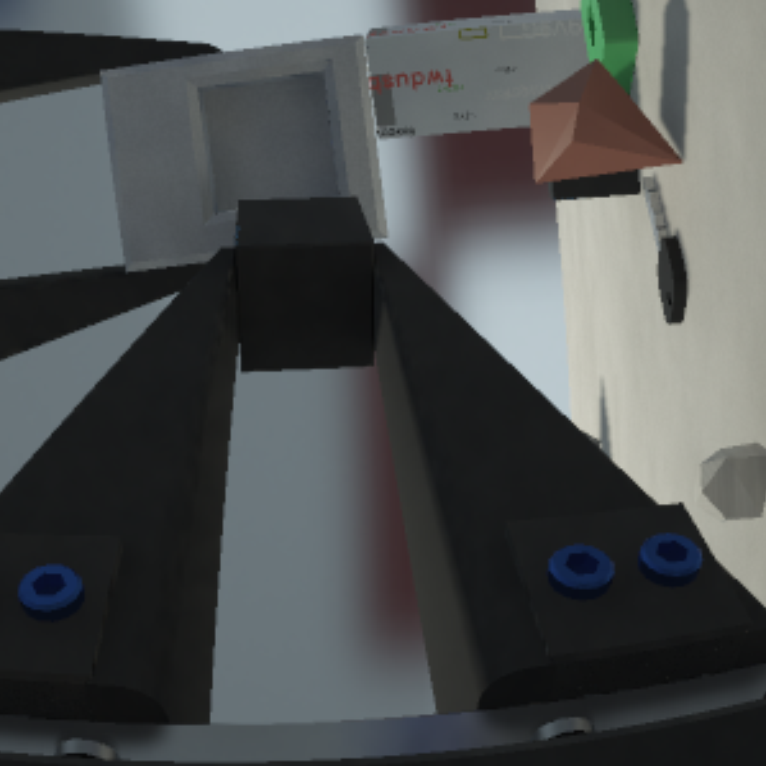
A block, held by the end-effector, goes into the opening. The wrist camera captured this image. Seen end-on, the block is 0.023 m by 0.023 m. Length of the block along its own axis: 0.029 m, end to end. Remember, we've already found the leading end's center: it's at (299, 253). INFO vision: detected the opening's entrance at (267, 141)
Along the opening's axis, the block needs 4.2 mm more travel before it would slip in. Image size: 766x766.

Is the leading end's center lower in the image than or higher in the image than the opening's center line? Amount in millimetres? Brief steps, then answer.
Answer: Leading end at (299, 253), opening at (267, 141)
Gap along the axis ≈ 4.2 mm
Pushed straight in, it lands at (299, 251)
Its miss has a component of 110.2 px toward the bottom of the picture
Scale that way ≈ 4.94 px/mm
Offset = 110.2 / 4.94 = 22.3 mm
So: Lower, 22.3 mm
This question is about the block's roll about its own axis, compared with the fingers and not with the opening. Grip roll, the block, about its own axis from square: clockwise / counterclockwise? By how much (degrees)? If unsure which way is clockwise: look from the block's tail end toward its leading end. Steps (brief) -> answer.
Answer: Across its leading end, its midline runs from (243, 255) to (354, 251)
Square in the fingers, that would run from (243, 255) to (354, 251)
So it's rolled about 0°
So: 0 degrees
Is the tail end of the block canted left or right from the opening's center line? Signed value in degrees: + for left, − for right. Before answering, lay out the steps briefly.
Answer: Leading end at (299, 253)
20 mm back along its center line: (303, 290)
If it were straight, that would be at (296, 264)
The difference has a component of 7.2 px right
At about 5.68 px/mm, that's 7.2 / 5.68 = 1.3 mm
Its tail end leans asin(1.3 / 20) = 4° that way, so its leading end points left
So: -4
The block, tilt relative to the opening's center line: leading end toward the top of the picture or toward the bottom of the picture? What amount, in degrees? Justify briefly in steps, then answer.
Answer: Leading end at (299, 253)
20 mm back along its center line: (303, 290)
If it were straight, that would be at (296, 264)
The difference has a component of 26.2 px toward the bottom of the picture
At about 5.64 px/mm, that's 26.2 / 5.64 = 4.6 mm
Its tail end leans asin(4.6 / 20) = 13° that way, so its leading end points toward the top of the picture
So: Up, 13 degrees
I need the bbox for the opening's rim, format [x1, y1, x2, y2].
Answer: [196, 69, 339, 214]
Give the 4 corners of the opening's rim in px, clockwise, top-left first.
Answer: (196, 86), (323, 69), (339, 197), (212, 214)
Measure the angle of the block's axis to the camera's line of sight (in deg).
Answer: 19 degrees
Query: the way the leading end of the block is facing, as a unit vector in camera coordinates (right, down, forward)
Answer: [-0.12, -0.31, 0.94]
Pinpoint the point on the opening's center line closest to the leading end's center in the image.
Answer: (266, 141)
